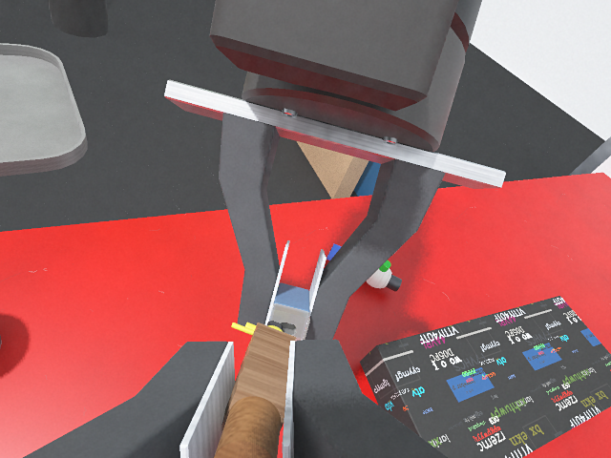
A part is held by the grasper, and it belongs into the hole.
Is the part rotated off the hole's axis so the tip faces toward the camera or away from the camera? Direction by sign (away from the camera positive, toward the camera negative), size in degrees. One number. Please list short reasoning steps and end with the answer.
If it were straight, the part would be seen about 23° from end-on
It's seen about 22° from end-on
Its rear end leans 23 - 22 = 1° toward the camera, so its tip points away from the camera
=> +1
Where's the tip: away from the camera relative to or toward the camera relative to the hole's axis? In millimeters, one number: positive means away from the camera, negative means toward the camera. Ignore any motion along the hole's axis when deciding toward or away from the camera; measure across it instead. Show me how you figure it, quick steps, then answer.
Tip at [274, 325], hole at [287, 328]
Gap along the axis ≈ 0.4 mm
Pushed straight in, it lands at [275, 325]
Its miss has a component of 1.5 px toward the camera
Scale that way ≈ 2.99 px/mm
Offset = 1.5 / 2.99 = 0.5 mm
=> -0.5
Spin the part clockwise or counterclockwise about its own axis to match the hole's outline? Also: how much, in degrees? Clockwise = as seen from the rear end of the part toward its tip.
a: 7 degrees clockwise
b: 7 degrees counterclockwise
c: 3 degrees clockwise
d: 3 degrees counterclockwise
b
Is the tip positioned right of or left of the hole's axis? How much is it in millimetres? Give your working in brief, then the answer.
Tip at [274, 325], hole at [287, 328]
Gap along the axis ≈ 0.4 mm
Pushed straight in, it lands at [275, 325]
Its miss has a component of 12.8 px left
Scale that way ≈ 3.13 px/mm
Offset = 12.8 / 3.13 = 4.1 mm
=> 4.1 mm left
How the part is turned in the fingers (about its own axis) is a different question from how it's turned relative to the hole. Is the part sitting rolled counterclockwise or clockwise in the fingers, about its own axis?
clockwise
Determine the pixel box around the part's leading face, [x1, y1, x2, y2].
[267, 320, 282, 331]
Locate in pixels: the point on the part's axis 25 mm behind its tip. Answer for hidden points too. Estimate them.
[266, 364]
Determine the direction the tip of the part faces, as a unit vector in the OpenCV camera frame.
[0.00, -0.11, 0.99]
